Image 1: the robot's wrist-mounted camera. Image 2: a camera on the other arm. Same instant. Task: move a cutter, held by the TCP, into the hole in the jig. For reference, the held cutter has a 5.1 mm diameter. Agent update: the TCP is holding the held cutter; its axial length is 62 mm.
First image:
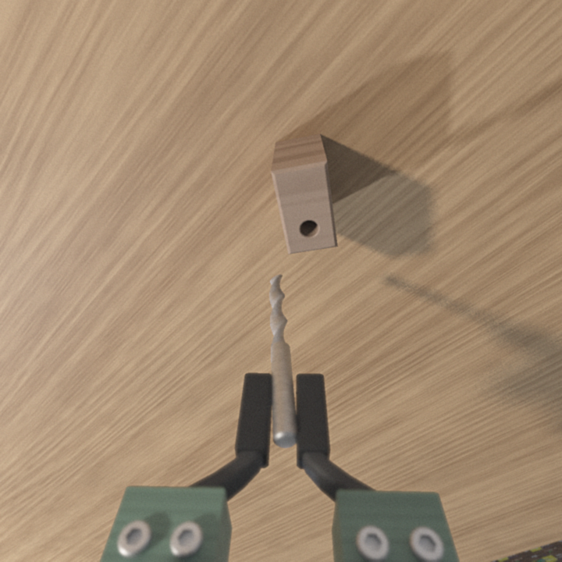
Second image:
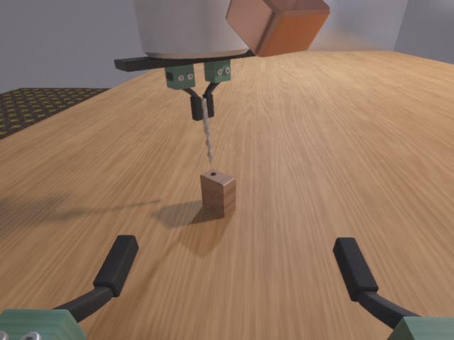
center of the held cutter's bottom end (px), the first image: (276, 278)
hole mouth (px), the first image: (309, 228)
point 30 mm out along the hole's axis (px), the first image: (313, 280)
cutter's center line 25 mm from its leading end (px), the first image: (278, 325)
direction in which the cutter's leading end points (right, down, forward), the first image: [-0.04, -0.54, 0.84]
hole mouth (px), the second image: (212, 174)
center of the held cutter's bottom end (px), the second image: (210, 161)
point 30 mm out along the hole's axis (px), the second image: (210, 144)
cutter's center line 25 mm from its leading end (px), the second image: (207, 138)
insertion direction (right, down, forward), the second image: [0.01, 0.85, 0.52]
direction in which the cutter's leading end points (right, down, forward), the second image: [0.06, 0.82, 0.57]
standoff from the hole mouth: 2 mm
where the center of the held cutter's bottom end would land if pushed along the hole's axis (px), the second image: (210, 163)
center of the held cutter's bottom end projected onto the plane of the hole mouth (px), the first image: (276, 276)
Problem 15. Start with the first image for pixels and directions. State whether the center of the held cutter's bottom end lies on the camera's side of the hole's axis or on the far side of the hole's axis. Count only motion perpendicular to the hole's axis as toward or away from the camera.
far side
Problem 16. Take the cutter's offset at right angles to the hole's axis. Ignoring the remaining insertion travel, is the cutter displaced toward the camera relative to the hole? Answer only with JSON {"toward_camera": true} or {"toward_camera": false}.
{"toward_camera": false}
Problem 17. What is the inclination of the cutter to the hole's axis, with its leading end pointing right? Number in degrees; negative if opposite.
-4
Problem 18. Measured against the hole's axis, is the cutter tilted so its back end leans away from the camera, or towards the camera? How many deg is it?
1° towards
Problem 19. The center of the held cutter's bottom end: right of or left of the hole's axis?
left
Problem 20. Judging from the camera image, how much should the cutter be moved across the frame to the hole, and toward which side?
11 mm toward the right
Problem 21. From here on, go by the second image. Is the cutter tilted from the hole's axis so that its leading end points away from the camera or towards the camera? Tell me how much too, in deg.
3° away
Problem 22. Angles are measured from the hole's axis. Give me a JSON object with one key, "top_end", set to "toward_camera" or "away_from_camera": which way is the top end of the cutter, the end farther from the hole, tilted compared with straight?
{"top_end": "toward_camera"}
